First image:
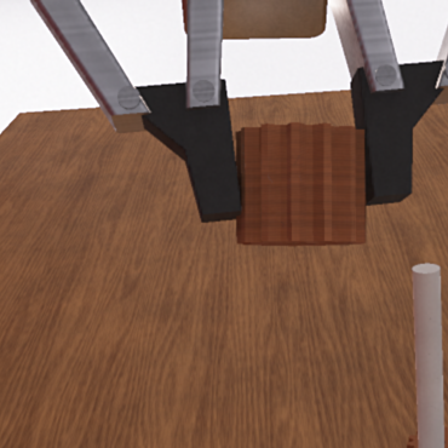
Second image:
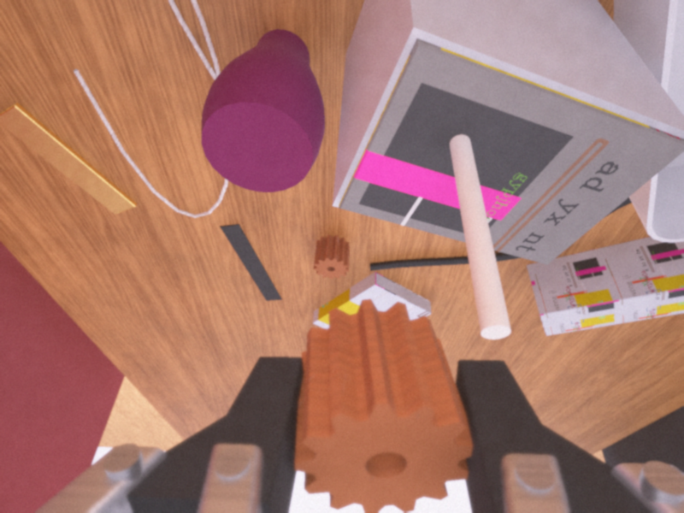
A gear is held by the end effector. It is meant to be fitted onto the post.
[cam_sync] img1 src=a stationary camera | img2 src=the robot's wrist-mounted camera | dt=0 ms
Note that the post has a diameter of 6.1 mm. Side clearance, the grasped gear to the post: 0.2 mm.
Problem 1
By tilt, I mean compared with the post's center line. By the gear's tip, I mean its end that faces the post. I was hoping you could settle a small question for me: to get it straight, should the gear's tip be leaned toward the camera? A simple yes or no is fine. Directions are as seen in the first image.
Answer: No

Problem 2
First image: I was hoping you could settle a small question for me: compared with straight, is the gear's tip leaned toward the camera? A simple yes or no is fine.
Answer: Yes

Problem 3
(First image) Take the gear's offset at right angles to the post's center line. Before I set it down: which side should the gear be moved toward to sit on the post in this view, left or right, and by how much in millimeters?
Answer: Right, 27 millimeters

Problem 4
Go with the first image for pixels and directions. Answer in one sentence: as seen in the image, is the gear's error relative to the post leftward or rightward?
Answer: Its error is leftward.

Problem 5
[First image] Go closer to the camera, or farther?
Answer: Farther.

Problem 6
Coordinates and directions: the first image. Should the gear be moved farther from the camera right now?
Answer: Yes

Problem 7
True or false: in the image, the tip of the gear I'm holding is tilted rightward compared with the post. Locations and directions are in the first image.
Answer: False

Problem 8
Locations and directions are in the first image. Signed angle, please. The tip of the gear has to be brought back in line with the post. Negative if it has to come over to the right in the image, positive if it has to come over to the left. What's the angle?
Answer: -2.6°

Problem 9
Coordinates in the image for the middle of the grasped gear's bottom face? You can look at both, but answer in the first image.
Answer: (301, 243)

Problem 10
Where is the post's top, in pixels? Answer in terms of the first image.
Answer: (426, 268)

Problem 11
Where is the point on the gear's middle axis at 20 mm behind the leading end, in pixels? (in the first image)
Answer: (301, 150)

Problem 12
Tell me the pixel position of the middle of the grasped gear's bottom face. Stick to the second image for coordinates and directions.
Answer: (371, 354)

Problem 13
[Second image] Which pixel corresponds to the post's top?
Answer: (495, 332)

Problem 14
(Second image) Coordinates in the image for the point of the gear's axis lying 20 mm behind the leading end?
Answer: (383, 442)

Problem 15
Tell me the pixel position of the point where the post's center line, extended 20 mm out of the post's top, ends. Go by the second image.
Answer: (514, 429)

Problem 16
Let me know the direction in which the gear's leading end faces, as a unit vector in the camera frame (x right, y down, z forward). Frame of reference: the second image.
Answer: [-0.04, -0.51, 0.86]

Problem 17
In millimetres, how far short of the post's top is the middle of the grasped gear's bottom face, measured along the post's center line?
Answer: 7 mm

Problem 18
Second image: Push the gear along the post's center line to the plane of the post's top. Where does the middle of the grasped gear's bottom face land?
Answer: (371, 322)

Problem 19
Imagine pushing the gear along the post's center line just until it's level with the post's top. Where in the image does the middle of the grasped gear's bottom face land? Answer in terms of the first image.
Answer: (304, 275)
